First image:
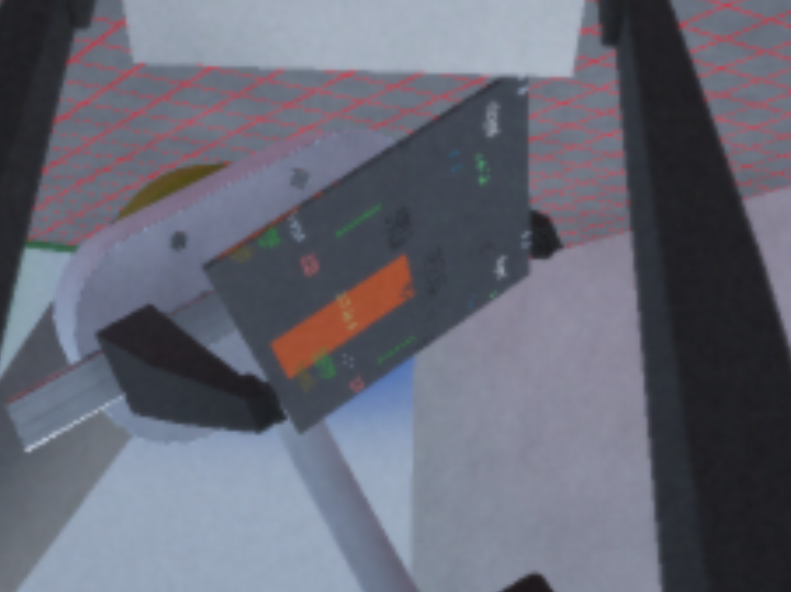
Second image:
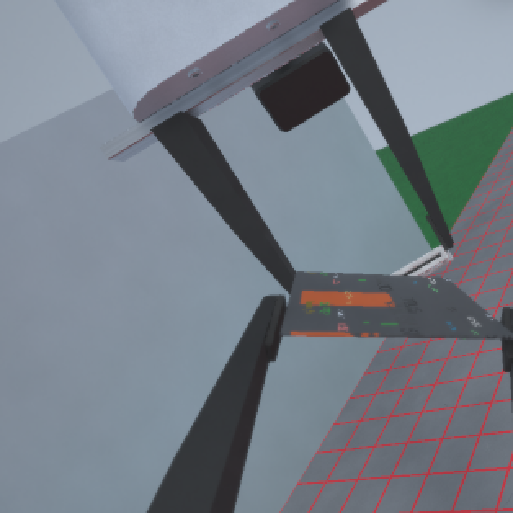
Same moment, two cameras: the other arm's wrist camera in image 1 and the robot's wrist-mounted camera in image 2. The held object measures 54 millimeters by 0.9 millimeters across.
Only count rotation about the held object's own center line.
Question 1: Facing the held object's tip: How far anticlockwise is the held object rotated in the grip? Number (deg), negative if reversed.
0
